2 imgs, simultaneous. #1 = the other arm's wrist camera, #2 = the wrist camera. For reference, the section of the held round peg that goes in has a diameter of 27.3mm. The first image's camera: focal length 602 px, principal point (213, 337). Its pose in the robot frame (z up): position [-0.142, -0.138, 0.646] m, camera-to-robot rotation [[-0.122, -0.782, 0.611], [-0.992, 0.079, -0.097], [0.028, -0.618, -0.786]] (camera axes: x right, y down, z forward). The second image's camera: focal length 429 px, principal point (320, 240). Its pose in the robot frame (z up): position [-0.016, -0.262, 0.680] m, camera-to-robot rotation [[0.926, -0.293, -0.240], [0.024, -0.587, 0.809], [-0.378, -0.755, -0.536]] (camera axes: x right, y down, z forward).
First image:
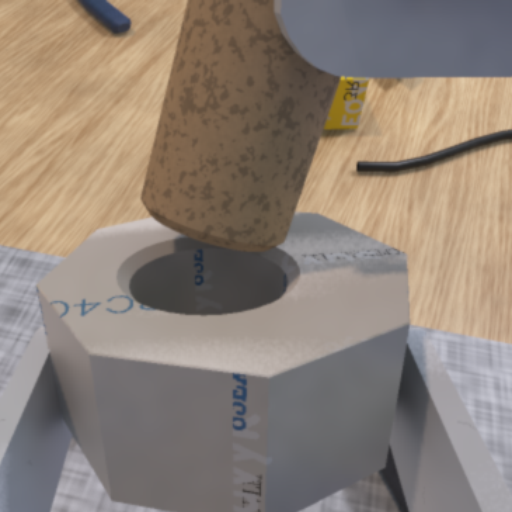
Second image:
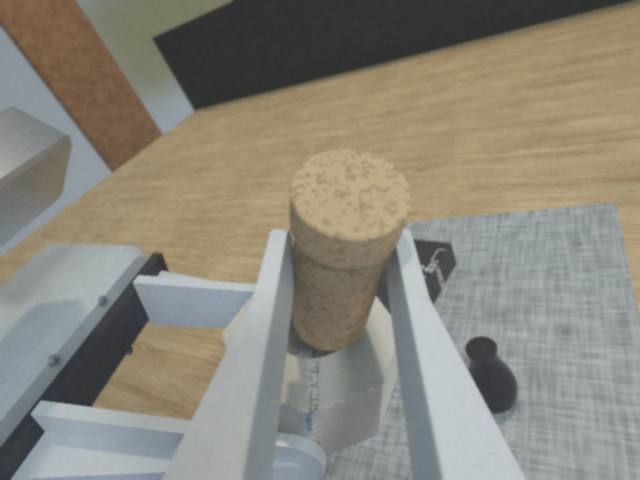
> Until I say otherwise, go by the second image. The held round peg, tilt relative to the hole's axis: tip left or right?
left
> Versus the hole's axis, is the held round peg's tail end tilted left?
no
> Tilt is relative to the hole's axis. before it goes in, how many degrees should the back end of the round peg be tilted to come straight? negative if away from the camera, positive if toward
-19°
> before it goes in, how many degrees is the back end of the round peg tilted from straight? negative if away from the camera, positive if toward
+19°
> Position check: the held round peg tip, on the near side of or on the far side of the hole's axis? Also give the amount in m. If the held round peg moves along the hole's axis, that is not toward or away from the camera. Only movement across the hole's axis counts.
0.0018 m to the near side
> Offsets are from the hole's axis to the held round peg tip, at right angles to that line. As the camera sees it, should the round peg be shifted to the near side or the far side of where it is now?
the far side
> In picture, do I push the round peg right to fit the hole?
No
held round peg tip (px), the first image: (210, 227)
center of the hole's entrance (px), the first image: (208, 270)
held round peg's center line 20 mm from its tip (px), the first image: (243, 116)
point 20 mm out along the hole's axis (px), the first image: (204, 156)
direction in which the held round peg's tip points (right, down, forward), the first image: [-0.28, 0.88, 0.38]
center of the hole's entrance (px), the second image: (311, 324)
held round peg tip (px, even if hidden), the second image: (329, 317)
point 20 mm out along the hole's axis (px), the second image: (308, 284)
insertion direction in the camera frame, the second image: [0.03, 0.81, 0.58]
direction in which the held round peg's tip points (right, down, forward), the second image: [-0.06, 0.59, 0.81]
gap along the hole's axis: 0.0052 m
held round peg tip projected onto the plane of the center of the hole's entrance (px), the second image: (329, 327)
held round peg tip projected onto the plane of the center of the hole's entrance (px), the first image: (211, 253)
